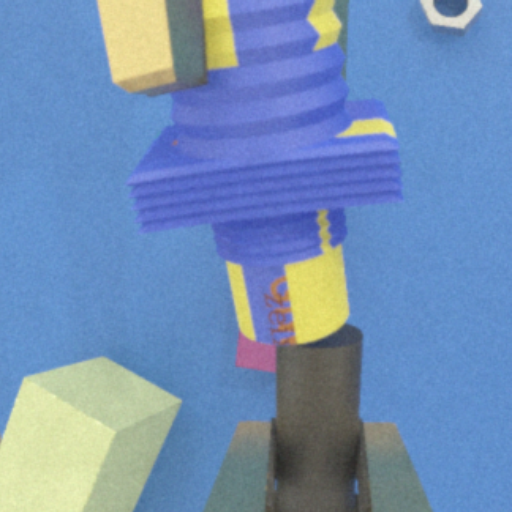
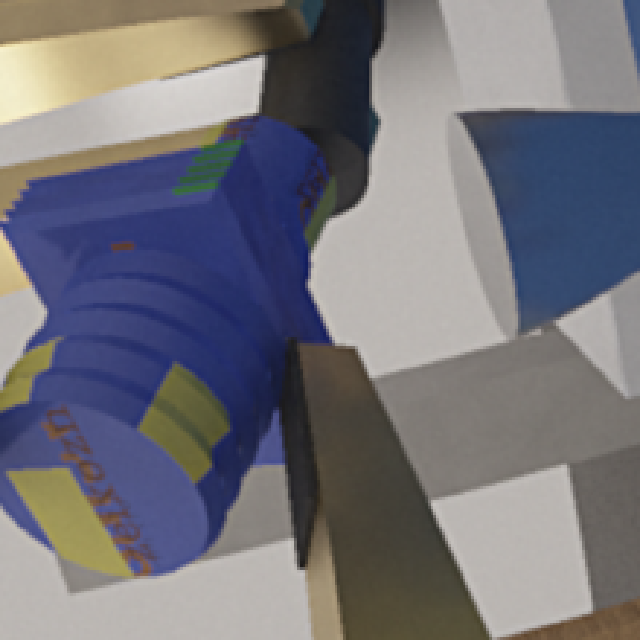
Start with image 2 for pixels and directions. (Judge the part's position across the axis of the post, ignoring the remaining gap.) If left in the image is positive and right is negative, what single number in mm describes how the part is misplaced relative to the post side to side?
+7.1 mm
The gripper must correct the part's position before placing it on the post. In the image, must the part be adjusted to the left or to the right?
To the right
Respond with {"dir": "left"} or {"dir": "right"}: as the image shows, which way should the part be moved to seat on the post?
{"dir": "right"}
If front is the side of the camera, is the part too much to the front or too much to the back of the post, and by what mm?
Too much to the front, 2.5 mm.
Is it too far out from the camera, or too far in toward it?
Too far in toward the camera, 2.5 mm.
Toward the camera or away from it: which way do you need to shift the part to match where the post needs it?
Away
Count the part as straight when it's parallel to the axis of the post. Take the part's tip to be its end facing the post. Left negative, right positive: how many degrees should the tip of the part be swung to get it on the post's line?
-14°
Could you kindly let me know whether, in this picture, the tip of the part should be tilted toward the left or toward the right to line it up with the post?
The tip should be tilted toward the left.
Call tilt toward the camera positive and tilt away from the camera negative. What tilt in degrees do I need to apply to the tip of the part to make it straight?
+2°
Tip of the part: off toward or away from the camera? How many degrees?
Away, 2°
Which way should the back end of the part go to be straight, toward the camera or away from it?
Away from the camera, by 2°.
